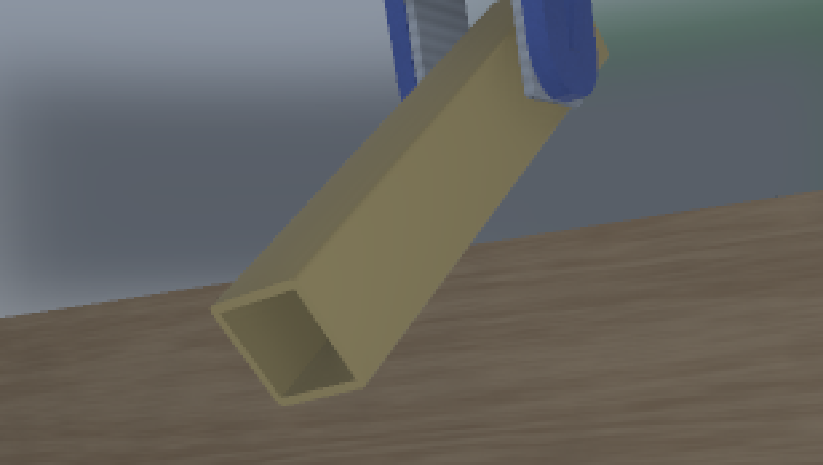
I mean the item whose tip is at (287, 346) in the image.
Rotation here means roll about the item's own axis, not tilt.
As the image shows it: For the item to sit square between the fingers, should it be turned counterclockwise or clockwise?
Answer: Clockwise
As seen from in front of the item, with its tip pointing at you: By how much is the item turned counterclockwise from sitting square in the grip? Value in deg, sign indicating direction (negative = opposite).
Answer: 5
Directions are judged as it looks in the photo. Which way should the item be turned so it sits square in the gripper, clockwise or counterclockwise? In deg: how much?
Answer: Clockwise, 5°
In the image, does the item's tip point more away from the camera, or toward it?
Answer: Toward
